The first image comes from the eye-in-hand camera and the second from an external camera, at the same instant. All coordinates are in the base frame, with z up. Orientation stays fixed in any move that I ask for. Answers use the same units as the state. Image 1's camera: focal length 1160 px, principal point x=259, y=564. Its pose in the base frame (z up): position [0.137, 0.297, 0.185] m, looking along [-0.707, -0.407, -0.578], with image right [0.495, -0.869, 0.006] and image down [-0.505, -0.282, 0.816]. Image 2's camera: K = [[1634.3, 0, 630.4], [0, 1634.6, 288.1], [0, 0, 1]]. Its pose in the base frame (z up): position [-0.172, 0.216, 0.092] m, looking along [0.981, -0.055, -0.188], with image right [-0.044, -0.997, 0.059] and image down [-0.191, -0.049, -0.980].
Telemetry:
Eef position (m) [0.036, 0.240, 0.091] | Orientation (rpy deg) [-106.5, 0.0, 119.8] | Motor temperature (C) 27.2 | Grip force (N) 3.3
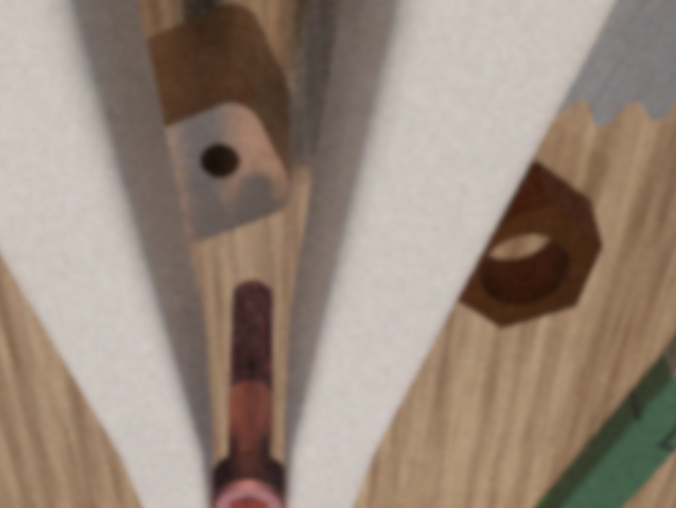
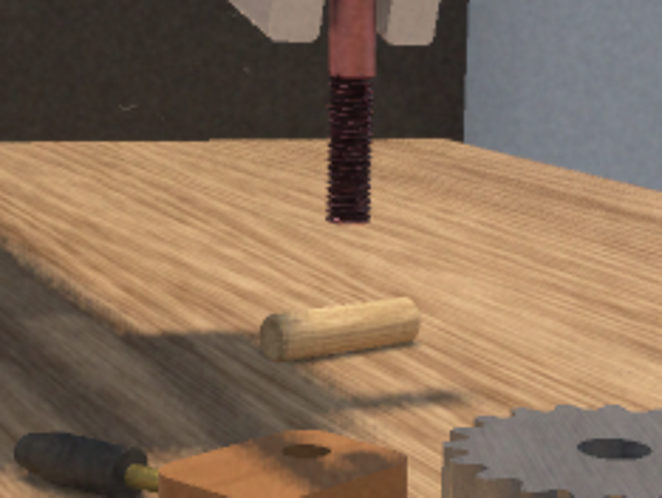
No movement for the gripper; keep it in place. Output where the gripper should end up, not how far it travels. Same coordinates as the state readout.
[0.036, 0.240, 0.091]
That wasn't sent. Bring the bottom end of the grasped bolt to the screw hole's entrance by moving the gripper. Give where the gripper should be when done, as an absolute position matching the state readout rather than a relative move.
[0.034, 0.244, 0.060]
